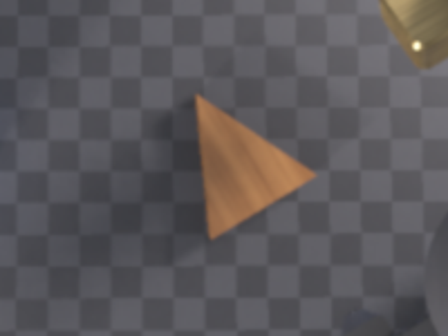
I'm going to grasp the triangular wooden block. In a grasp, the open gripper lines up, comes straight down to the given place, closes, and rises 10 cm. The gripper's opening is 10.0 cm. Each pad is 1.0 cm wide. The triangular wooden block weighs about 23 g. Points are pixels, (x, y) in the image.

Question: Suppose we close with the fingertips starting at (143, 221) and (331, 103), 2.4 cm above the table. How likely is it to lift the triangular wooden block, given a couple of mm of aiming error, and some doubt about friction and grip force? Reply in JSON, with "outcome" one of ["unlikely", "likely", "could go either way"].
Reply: {"outcome": "could go either way"}
